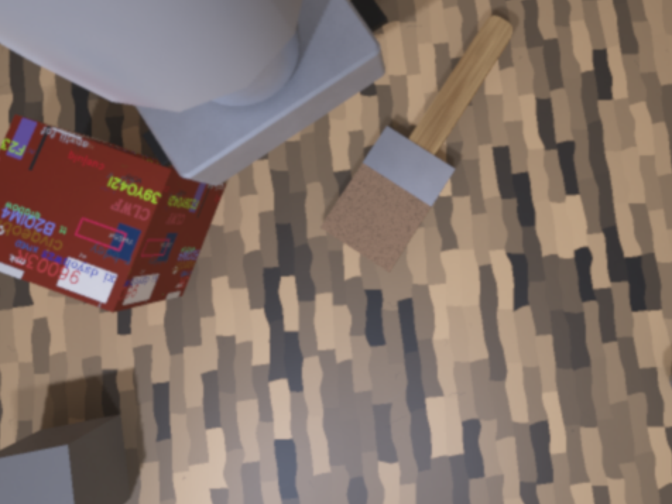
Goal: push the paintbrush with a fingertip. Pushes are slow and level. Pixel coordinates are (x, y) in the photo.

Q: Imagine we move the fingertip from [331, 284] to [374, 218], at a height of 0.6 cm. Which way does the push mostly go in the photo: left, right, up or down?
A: up

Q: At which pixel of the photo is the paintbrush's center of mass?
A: [416, 155]

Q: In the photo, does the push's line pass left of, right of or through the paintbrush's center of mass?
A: Through it

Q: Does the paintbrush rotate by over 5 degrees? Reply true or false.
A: false
